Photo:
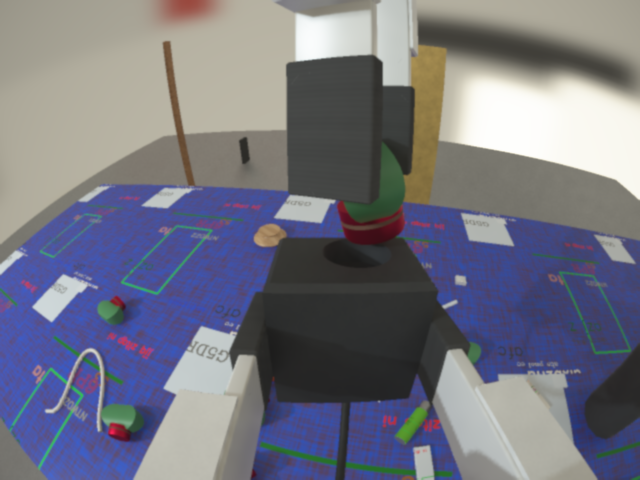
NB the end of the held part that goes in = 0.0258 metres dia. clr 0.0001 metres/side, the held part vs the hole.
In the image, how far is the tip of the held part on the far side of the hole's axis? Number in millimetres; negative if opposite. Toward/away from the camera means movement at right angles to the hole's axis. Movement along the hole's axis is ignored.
14.1

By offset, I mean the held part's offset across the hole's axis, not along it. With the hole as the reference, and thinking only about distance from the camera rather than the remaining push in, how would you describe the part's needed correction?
Closer to the camera

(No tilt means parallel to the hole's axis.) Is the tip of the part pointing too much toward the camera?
No

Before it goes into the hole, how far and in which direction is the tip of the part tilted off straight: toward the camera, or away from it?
6° away from the camera

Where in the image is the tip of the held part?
(374, 229)

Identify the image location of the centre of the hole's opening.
(356, 251)

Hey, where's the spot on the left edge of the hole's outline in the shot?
(322, 249)

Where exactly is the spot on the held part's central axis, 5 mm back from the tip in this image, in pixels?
(372, 218)

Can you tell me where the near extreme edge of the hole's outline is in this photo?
(354, 267)

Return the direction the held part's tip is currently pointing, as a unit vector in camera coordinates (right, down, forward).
[0.26, 0.87, 0.43]

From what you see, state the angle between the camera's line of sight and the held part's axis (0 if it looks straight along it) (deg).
64

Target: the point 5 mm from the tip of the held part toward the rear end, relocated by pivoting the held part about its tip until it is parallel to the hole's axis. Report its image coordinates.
(375, 218)

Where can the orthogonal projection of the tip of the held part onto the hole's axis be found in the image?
(357, 241)

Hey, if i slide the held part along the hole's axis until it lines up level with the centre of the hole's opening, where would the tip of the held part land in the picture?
(374, 238)
